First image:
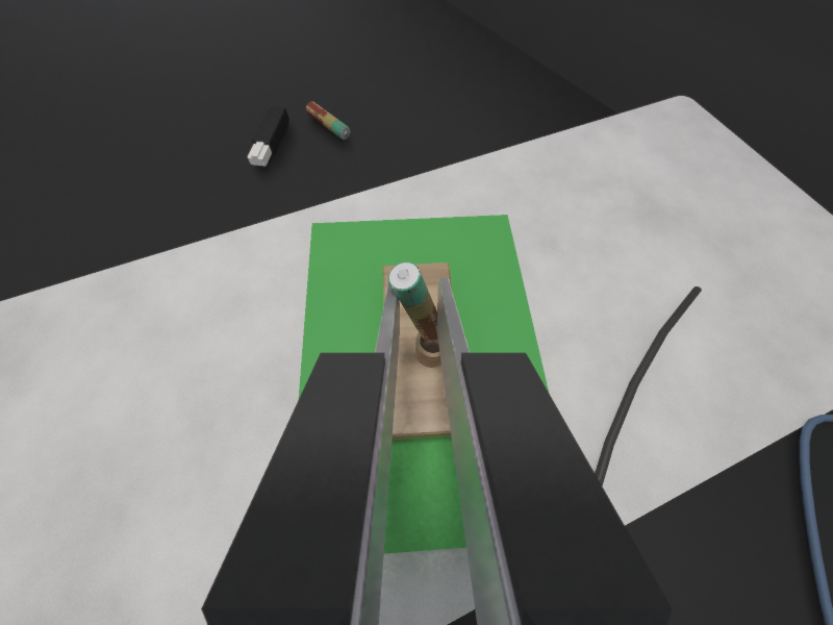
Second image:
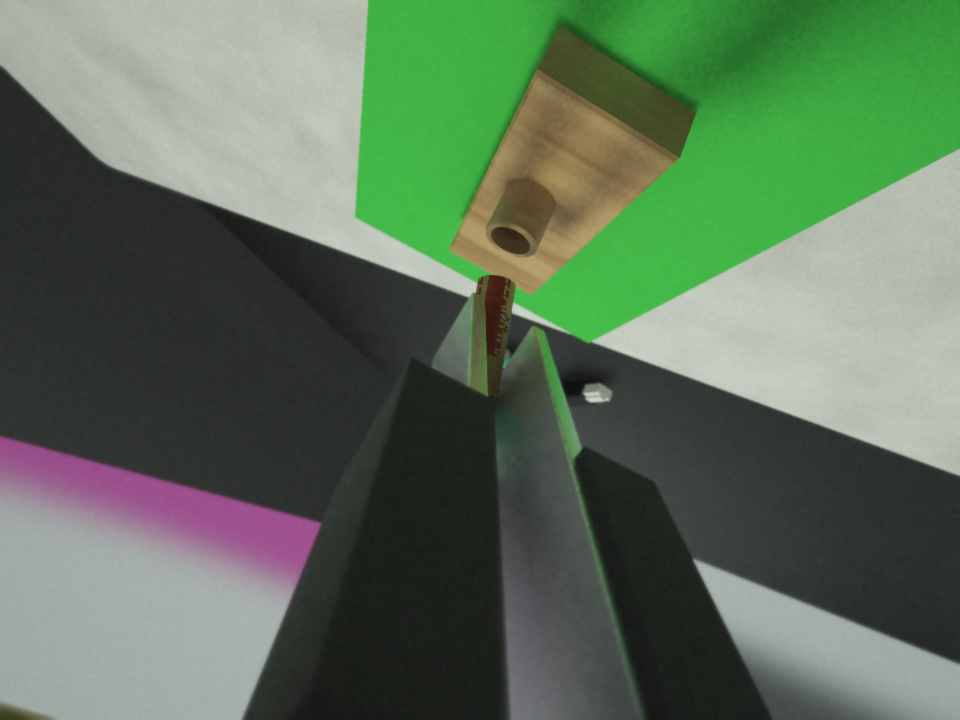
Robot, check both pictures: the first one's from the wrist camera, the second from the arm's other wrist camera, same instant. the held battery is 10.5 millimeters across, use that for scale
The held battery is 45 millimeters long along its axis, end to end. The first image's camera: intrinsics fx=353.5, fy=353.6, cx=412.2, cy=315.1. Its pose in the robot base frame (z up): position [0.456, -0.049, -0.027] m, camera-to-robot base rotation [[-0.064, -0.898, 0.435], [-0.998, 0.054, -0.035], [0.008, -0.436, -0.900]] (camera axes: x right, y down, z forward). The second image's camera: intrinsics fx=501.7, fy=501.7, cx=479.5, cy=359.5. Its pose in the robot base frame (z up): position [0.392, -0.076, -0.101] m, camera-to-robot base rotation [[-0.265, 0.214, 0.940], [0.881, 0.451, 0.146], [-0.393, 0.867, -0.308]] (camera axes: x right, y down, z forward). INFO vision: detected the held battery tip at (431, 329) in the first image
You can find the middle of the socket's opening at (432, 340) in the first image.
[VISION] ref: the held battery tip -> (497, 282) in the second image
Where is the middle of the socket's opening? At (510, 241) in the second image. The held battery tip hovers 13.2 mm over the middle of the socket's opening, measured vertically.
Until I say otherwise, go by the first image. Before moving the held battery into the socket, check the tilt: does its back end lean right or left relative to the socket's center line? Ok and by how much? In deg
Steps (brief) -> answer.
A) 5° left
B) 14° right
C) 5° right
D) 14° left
Tip at (431, 329)
30 mm back along its center line: (414, 296)
If it were straight, that would be at (435, 294)
The difference has a component of 21.0 px left
At about 2.88 px/mm, that's 21.0 / 2.88 = 7.3 mm
Its back end leans asin(7.3 / 30) = 14° that way, so its tip points right
Answer: D
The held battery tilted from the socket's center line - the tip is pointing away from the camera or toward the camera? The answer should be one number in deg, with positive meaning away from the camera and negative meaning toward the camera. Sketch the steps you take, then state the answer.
Tip at (431, 329)
30 mm back along its center line: (414, 296)
If it were straight, that would be at (435, 294)
The difference has a component of 3.7 px toward the camera
At about 2.52 px/mm, that's 3.7 / 2.52 = 1.5 mm
Its back end leans asin(1.5 / 30) = 3° that way, so its tip points away from the camera
Answer: 3
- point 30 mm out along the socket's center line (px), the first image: (437, 311)
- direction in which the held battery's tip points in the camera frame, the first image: [0.24, 0.42, 0.88]
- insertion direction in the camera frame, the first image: [-0.01, 0.44, 0.90]
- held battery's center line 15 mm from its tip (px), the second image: (488, 333)
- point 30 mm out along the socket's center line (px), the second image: (467, 331)
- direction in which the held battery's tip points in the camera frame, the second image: [0.16, -0.95, 0.26]
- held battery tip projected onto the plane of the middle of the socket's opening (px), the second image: (515, 243)
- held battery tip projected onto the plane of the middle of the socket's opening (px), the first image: (429, 340)
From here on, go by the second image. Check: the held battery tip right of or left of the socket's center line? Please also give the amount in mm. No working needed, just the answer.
right, 1.5 mm
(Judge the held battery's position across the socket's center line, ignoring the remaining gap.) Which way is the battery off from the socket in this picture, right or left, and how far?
Right, 1.5 mm
